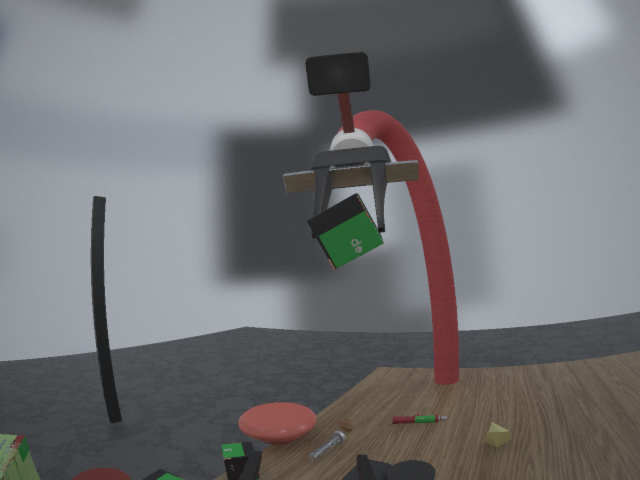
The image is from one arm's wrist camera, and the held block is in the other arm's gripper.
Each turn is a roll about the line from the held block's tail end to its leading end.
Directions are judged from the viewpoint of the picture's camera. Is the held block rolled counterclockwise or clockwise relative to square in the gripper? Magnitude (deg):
counterclockwise, 24 deg
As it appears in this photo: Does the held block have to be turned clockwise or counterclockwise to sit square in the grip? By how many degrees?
clockwise, 24 deg
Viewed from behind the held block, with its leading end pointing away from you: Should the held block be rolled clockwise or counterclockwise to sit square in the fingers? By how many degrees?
counterclockwise, 24 deg
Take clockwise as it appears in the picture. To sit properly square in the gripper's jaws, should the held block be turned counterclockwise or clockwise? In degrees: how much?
clockwise, 24 deg
